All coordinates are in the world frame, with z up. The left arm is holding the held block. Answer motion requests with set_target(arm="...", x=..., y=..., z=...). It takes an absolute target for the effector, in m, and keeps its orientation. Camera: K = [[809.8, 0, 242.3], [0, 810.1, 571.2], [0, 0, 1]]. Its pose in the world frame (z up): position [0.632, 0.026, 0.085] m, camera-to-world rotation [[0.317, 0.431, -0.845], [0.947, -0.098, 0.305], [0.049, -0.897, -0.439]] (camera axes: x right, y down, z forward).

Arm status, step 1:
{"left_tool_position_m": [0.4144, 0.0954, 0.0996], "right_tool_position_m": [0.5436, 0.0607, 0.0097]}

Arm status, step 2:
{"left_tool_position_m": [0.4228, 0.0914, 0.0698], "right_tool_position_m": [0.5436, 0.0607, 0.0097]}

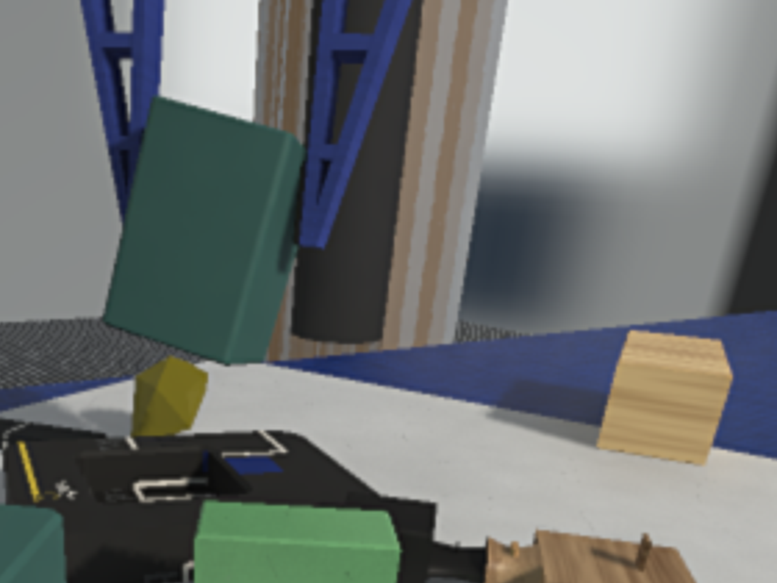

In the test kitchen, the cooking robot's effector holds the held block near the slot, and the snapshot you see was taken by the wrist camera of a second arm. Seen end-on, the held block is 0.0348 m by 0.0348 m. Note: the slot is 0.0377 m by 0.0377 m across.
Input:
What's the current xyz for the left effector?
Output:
[0.4228, 0.0914, 0.0698]
